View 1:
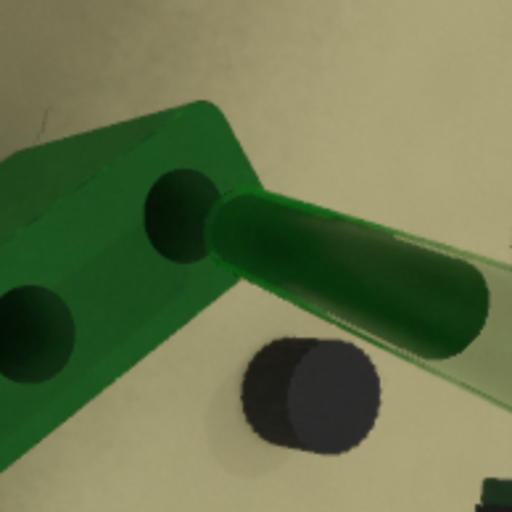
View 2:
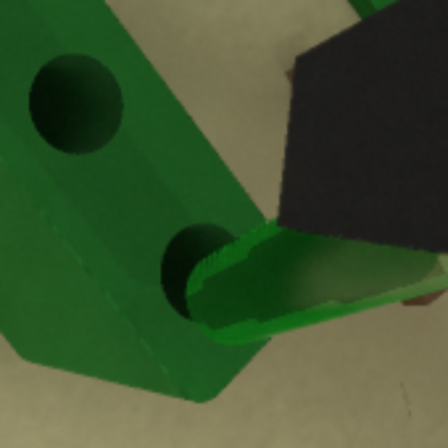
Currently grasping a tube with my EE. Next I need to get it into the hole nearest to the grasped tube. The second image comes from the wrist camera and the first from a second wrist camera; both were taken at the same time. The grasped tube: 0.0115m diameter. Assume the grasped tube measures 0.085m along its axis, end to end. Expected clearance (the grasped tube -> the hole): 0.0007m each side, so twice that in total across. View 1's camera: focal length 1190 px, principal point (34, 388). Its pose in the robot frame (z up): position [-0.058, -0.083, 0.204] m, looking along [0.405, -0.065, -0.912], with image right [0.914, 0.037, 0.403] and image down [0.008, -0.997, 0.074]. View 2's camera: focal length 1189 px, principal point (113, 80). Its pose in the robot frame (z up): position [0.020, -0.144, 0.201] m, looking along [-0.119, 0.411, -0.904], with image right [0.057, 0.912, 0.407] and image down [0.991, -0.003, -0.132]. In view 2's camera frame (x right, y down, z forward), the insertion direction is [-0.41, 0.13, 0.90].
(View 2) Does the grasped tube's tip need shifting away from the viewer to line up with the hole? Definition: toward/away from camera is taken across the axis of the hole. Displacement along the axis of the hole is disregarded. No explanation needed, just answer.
yes
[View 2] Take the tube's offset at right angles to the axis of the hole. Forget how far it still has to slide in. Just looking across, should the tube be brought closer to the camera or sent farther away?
farther away
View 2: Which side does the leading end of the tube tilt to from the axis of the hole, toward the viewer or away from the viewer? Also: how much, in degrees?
13.4 degrees away
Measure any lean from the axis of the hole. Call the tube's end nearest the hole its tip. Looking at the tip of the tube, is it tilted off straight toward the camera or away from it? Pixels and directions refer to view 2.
Away
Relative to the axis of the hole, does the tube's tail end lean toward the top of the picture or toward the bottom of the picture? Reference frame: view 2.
up
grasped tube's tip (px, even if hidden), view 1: (241, 229)
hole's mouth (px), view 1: (184, 216)
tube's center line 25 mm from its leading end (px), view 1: (330, 264)
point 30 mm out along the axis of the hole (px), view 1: (321, 200)
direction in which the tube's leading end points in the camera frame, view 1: [-0.23, -0.28, 0.93]
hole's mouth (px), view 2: (204, 272)
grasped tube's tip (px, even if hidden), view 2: (229, 298)
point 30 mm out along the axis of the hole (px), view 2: (337, 276)
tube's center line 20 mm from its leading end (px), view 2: (282, 276)
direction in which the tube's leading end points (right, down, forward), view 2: [-0.19, 0.29, 0.94]
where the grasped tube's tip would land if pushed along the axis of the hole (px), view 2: (192, 295)
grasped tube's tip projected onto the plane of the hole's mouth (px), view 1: (201, 232)
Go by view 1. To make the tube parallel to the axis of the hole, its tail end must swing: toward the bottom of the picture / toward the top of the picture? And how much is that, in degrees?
10.7 degrees up
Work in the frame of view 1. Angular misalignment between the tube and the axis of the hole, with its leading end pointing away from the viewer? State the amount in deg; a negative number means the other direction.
11.4
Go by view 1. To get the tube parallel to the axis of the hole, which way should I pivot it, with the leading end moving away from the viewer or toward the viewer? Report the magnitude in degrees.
11.4 degrees toward
